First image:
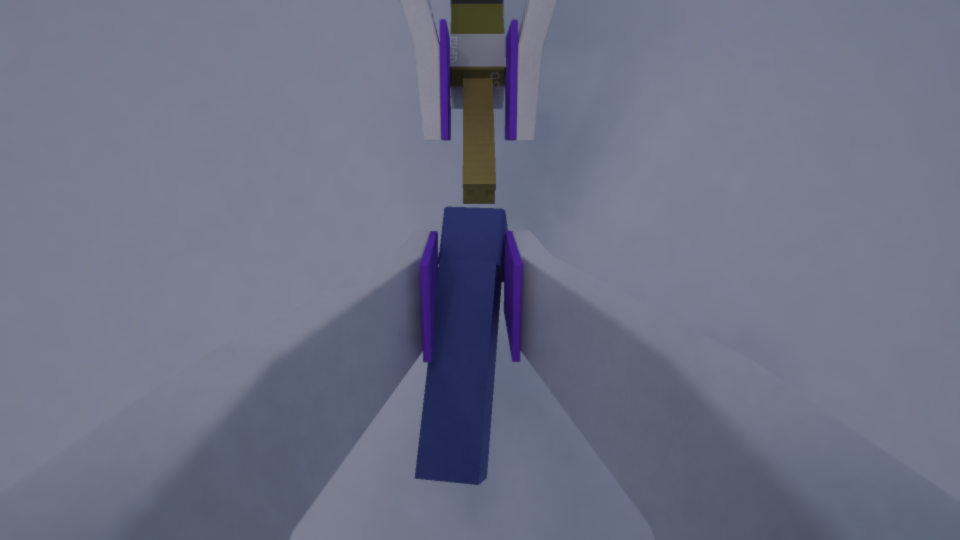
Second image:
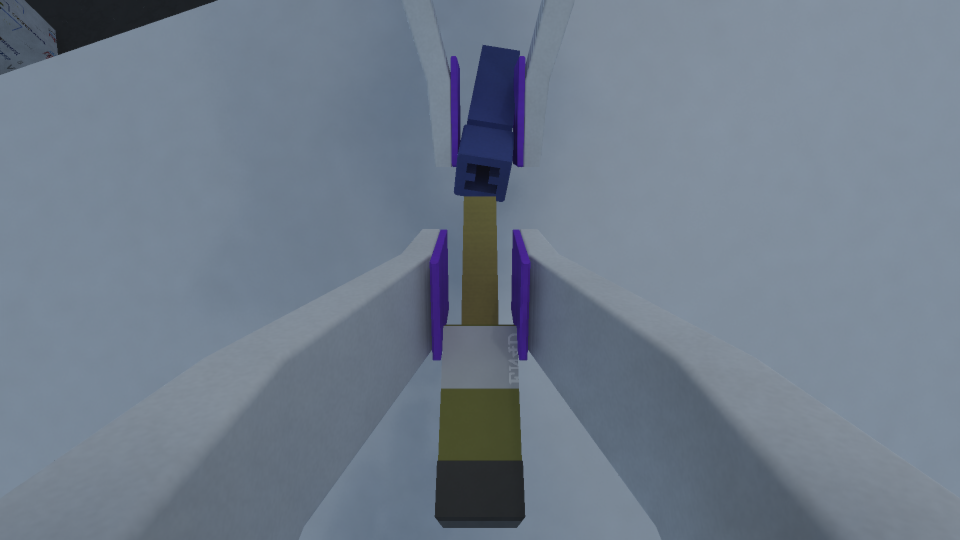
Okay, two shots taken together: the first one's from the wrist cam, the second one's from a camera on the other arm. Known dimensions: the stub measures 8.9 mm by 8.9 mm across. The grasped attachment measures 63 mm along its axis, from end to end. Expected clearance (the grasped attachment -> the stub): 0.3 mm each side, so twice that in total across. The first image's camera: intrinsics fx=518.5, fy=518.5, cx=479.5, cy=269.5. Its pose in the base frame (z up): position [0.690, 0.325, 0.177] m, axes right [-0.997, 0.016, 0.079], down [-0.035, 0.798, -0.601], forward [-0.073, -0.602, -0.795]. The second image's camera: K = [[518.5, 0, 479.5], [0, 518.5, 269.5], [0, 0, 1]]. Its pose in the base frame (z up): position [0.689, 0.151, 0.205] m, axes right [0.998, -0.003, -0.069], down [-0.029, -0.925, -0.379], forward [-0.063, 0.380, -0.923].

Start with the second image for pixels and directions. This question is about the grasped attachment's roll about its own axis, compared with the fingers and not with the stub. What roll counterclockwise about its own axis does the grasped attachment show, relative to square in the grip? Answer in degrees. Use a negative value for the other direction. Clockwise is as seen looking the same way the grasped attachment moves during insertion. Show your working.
Across its leading end, its midline runs from [455, 174] to [508, 183]
Square in the fingers, that would run from [455, 177] to [508, 180]
So it's rolled about 7° counterclockwise
Answer: 7

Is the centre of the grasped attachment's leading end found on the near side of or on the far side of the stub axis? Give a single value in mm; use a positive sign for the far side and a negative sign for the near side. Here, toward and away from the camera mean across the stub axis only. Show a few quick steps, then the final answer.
The second image: leading end at [481, 178], stub at [480, 206]
The first image: leading end at [477, 219], stub at [479, 194]
Let g be the gap along the axis, d the offset away from the second image's camera, and s the offset to the right in the second image
s ≈ 0.5 mm
In the second image it looks 7.9 mm out along the axis: 0.79 g - 0.61 d = 7.9
In the first image it looks 6.5 mm out along the axis: 0.8 g + 0.6 d - 0.01 s = 6.5
Solving: g = 9.1 mm, d = -1.2 mm
Answer: -1.2

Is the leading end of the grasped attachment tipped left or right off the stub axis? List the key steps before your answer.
Leading end at [481, 178]
50 mm back along its center line: [494, 91]
If it were straight, that would be at [481, 64]
The difference has a component of 13.5 px right
At about 2.89 px/mm, that's 13.5 / 2.89 = 4.7 mm
Its rear end leans asin(4.7 / 50) = 5° that way, so its leading end points left
Answer: Left

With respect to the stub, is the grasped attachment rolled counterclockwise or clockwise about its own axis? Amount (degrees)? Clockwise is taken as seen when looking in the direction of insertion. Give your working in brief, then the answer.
Across its leading end, its midline runs from [455, 174] to [508, 183]
Matched to the stub, that would run from [455, 177] to [508, 180]
So it's rolled about 6° counterclockwise
Answer: Counterclockwise, 6°

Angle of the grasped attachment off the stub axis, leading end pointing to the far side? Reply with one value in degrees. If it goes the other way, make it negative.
-12

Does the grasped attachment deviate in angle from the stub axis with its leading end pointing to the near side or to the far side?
Near side

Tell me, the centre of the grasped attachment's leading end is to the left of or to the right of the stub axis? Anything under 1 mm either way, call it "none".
none

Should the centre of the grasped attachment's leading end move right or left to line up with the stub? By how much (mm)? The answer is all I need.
Left, 0.5 mm

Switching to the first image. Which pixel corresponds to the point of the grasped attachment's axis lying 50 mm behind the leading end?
[459, 416]

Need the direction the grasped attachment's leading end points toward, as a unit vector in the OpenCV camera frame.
[0.09, -0.95, 0.29]

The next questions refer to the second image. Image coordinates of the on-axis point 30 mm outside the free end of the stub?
[480, 129]

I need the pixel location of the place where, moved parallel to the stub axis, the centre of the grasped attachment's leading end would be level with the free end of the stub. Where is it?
[481, 203]

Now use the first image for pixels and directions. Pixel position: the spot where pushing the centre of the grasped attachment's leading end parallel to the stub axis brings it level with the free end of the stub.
[477, 191]

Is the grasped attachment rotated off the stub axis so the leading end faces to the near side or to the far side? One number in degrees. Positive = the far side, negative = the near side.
-12
